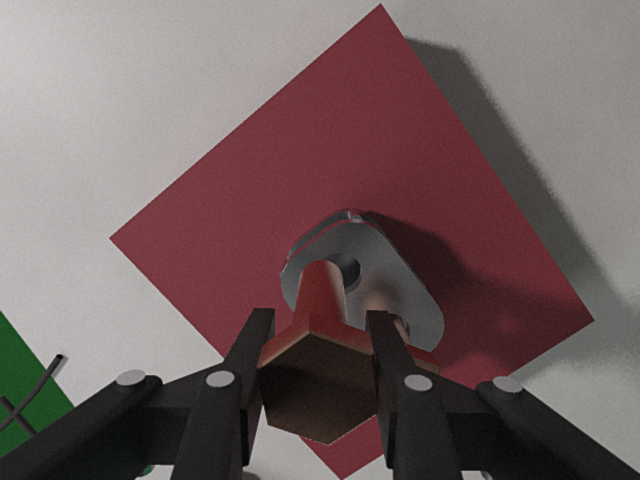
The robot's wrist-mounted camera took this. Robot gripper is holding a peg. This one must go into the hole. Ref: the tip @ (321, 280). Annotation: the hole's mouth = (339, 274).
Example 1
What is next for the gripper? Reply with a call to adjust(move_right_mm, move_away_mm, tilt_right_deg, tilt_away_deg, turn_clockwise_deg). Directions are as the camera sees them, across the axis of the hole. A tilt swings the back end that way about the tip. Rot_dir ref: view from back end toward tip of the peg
adjust(6.9, 6.7, 0, 0, 0)
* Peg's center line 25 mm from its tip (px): (320, 311)
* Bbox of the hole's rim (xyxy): [317, 252, 362, 295]
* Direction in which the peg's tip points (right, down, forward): [0.01, -0.27, 0.96]
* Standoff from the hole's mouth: 24 mm
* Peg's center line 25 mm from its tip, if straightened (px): (320, 311)
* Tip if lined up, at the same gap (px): (342, 297)
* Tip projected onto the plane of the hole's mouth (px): (321, 259)
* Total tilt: 0°
